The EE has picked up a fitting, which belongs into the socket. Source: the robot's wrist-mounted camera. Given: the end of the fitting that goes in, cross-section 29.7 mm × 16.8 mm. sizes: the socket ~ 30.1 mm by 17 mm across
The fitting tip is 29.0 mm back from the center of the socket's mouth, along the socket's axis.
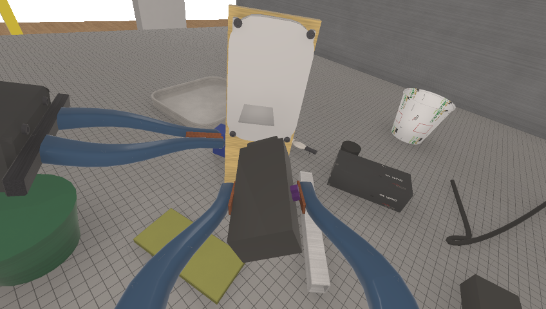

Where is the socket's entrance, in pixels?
(257, 115)
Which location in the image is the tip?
(265, 147)
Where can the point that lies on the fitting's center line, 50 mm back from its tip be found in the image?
(265, 201)
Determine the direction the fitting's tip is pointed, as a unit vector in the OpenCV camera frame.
[-0.03, -0.62, 0.78]
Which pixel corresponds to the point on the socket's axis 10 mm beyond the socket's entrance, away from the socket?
(257, 121)
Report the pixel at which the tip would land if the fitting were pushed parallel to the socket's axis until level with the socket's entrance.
(265, 126)
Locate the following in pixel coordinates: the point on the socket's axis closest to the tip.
(256, 135)
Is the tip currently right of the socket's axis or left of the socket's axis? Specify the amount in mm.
Right, 6.9 mm
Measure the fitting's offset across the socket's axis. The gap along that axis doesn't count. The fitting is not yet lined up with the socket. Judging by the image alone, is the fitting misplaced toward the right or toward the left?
Toward the right
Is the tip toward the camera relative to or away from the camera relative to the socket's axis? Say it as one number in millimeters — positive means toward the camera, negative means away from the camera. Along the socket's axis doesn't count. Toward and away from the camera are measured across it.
-10.6
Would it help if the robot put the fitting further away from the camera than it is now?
No
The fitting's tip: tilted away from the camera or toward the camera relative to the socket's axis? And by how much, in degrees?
0°
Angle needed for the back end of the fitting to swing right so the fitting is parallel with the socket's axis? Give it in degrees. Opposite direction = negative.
0
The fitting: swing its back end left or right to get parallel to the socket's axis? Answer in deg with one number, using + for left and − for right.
0
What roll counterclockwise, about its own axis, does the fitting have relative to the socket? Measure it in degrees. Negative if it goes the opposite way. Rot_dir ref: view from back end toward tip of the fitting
25
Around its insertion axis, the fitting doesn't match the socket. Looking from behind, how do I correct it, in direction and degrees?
Clockwise by 25°
